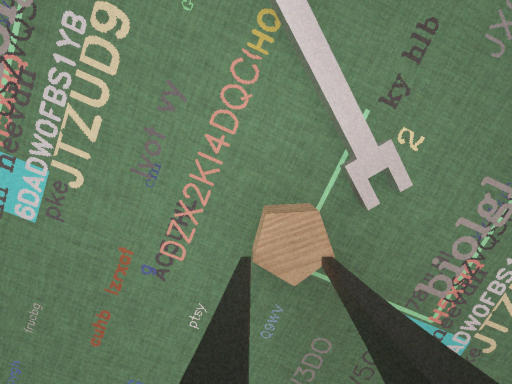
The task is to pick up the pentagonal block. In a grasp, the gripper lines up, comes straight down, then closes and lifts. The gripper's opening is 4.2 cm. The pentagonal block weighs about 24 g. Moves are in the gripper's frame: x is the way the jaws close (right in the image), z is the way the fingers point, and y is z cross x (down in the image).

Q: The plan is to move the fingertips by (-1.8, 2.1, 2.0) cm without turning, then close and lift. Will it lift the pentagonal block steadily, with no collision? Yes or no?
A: No

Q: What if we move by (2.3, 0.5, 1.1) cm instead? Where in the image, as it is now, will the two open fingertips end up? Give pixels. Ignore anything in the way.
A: (286, 260) and (350, 260)
